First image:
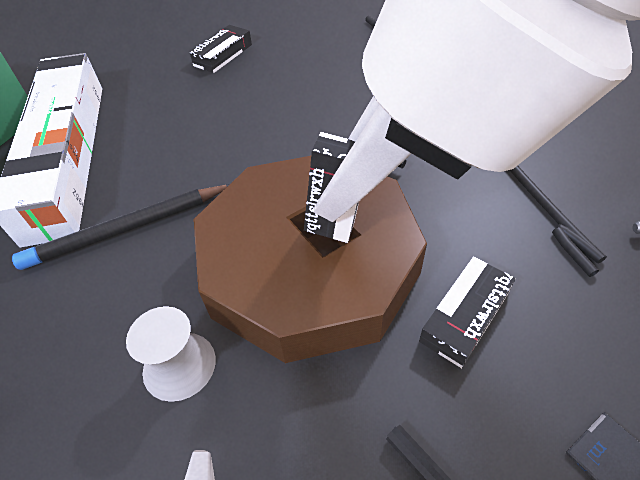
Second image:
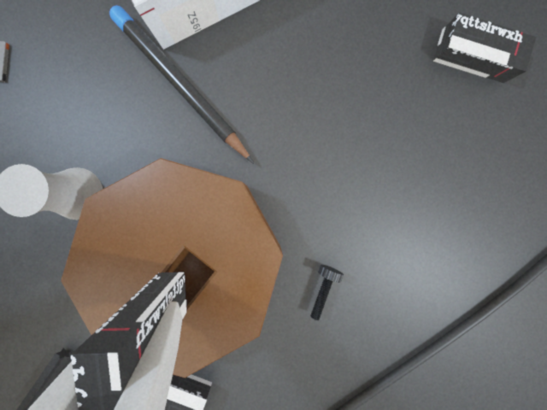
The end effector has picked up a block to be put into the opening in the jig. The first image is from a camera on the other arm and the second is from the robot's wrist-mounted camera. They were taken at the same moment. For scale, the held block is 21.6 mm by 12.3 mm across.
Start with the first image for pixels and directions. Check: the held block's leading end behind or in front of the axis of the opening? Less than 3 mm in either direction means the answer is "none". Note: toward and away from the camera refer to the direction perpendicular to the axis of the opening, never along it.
In front

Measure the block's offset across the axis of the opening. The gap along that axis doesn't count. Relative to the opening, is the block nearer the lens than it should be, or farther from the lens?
Nearer

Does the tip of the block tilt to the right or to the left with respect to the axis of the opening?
Left

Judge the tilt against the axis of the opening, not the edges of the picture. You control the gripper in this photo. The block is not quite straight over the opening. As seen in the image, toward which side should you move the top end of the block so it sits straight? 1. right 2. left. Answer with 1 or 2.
2

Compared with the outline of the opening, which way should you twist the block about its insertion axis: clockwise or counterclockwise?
Twist it clockwise.

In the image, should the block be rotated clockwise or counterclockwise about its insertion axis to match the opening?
clockwise

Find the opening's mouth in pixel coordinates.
(322, 225)

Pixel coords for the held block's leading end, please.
(329, 227)

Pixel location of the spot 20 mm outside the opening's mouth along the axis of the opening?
(321, 197)

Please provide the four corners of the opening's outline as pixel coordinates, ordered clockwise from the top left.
(289, 217), (322, 199), (357, 234), (323, 255)

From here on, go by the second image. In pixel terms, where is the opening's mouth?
(181, 282)

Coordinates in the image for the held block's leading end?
(172, 292)

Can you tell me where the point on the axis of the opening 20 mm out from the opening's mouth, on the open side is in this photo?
(161, 299)

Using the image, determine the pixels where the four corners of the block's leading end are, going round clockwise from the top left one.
(158, 272), (184, 272), (186, 312), (161, 312)

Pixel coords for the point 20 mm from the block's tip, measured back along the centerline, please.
(152, 319)

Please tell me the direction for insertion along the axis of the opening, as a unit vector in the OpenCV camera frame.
[-0.02, 0.00, 1.00]

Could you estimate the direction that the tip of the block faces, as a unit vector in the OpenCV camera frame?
[-0.04, -0.14, 0.99]

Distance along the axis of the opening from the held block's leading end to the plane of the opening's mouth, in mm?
3 mm

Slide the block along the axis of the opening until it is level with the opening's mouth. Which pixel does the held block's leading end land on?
(175, 290)

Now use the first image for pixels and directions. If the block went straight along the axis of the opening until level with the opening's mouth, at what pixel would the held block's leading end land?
(329, 231)

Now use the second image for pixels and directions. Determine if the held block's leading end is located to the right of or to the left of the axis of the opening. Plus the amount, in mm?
3 mm left

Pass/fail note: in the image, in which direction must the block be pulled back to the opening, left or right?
Right
